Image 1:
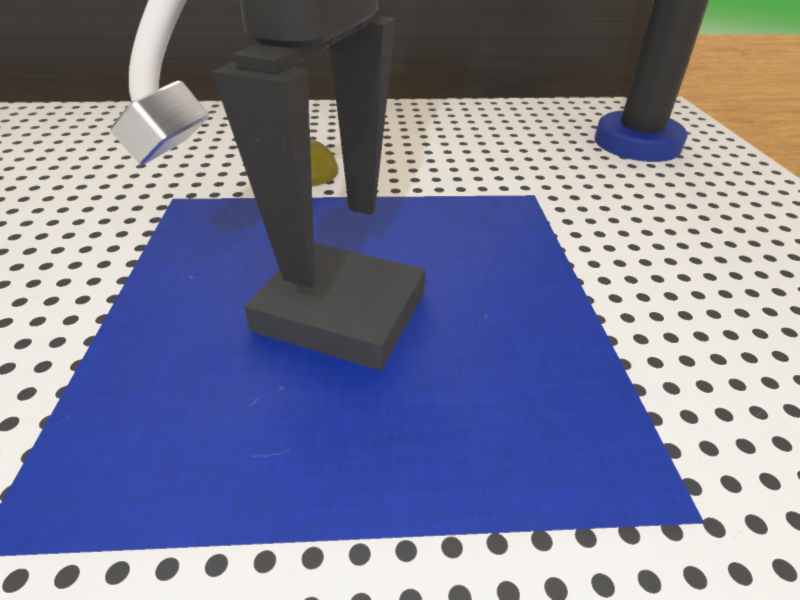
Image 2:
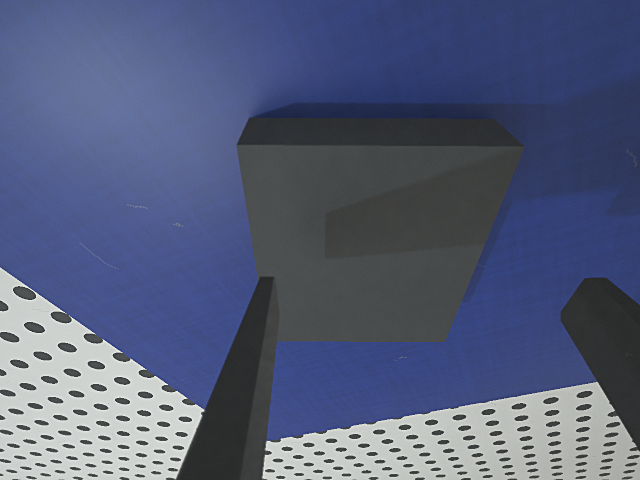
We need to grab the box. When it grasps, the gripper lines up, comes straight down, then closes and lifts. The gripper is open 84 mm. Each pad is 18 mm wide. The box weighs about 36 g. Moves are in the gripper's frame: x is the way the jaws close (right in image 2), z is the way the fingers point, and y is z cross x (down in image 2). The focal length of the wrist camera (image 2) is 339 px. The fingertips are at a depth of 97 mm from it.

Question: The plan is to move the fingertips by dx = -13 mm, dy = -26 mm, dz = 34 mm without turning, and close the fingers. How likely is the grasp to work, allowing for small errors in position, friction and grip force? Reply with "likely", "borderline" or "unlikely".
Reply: likely
